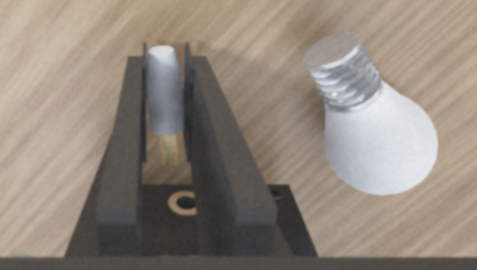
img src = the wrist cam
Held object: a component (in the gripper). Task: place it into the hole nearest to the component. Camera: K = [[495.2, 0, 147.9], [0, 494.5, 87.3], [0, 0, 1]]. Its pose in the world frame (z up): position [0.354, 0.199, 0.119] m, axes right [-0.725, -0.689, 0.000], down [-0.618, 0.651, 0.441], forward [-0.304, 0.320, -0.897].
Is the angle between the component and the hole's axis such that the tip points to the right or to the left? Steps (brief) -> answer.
Tip at (170, 162)
30 mm back along its center line: (161, 57)
If it were straight, that would be at (173, 56)
The difference has a component of 11.6 px to the left
At about 4.27 px/mm, that's 11.6 / 4.27 = 2.7 mm
Its tail end leans asin(2.7 / 30) = 5° that way, so its tip points to the right
=> Right

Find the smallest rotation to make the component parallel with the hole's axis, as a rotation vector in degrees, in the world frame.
[0, 0, -5]

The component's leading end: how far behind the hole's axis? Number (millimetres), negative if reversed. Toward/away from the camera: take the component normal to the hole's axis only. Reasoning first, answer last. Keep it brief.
Tip at (170, 162), hole at (186, 202)
Gap along the axis ≈ 10.9 mm
Pushed straight in, it lands at (169, 195)
Its miss has a component of 6.3 px away from the viewer
Scale that way ≈ 2.39 px/mm
Offset = 6.3 / 2.39 = 2.6 mm
=> 2.6

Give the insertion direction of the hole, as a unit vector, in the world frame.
[-0.69, 0.73, 0.00]

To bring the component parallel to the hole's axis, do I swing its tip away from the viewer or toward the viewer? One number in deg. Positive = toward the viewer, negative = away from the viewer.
1

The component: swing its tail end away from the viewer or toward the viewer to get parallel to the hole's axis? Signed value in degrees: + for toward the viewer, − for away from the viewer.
-1

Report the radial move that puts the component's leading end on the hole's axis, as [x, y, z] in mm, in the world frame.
[-3.1, -3.0, 2.9]

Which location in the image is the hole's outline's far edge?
(186, 196)

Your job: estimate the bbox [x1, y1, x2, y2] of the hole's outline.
[175, 196, 197, 209]

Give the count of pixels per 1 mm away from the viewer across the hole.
2.4

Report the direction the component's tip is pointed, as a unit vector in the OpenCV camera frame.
[0.09, 0.89, 0.44]

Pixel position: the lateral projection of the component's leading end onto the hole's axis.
(188, 169)
